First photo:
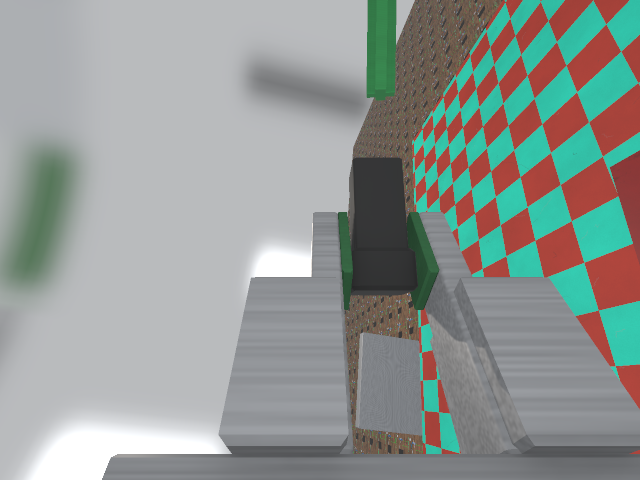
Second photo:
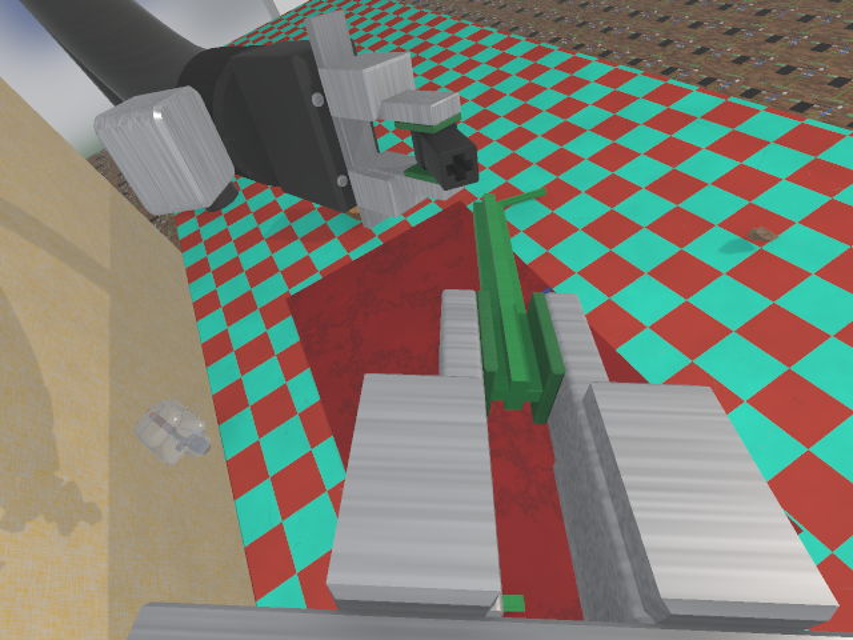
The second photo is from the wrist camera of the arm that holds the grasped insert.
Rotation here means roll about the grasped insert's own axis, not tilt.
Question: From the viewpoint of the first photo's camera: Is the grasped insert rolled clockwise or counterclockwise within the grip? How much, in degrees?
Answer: 0°

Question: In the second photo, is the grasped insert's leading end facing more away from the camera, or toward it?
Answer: away
